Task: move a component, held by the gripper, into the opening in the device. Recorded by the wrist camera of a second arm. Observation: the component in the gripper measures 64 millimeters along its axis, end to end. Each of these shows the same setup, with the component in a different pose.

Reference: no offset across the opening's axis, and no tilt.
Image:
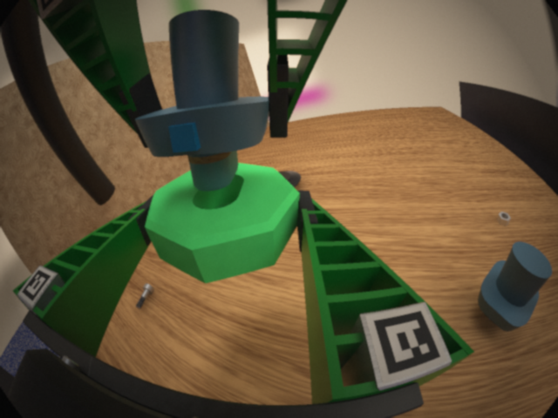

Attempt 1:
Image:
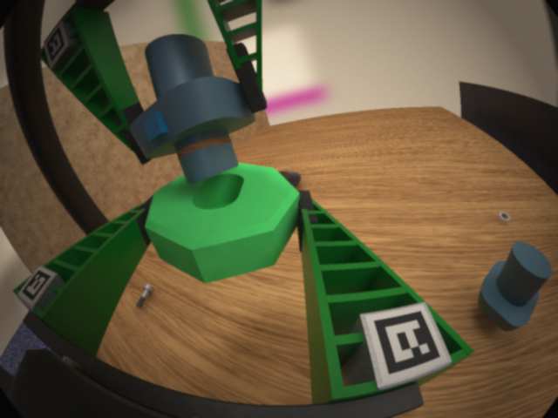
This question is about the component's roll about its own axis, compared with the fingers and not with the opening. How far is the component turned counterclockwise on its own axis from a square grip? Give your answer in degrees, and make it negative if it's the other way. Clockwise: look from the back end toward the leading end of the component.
-13.6
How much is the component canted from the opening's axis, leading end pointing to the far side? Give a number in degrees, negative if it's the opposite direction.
-21.8
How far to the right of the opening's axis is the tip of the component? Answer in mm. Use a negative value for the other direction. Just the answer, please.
-0.9
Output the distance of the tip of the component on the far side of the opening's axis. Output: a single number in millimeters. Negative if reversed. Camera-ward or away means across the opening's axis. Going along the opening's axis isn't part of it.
-0.2
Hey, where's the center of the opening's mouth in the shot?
[219, 188]
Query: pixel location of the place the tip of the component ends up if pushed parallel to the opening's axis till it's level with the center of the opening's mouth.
[217, 189]
